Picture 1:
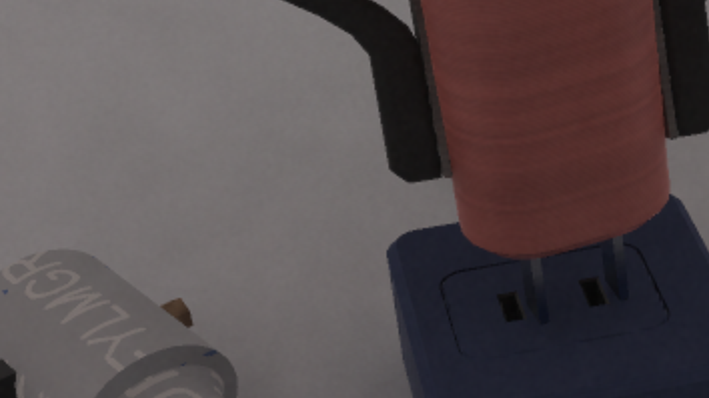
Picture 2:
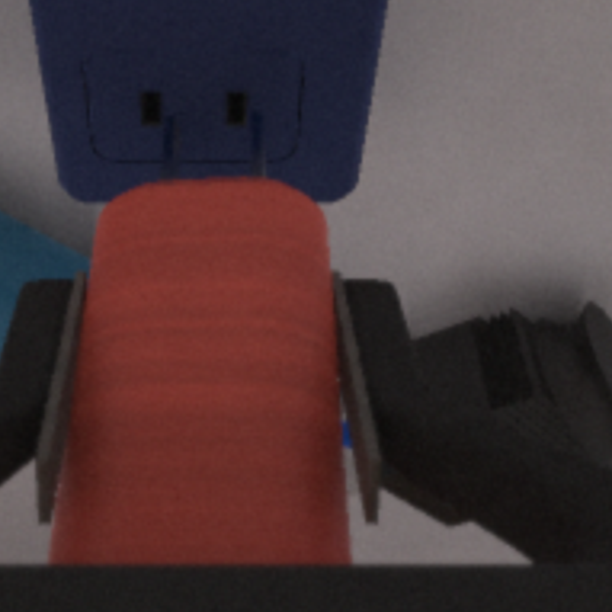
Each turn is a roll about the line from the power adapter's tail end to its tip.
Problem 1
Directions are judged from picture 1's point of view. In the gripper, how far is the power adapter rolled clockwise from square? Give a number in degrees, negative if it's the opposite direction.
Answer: -8
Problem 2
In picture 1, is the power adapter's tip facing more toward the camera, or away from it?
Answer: away
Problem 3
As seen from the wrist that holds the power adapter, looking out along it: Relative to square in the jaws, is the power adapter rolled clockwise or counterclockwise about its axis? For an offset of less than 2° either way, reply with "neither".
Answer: counterclockwise
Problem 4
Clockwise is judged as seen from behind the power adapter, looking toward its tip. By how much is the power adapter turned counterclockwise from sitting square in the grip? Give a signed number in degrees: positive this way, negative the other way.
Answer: 8
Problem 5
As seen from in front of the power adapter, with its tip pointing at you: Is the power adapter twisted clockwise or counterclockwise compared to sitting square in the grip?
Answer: clockwise
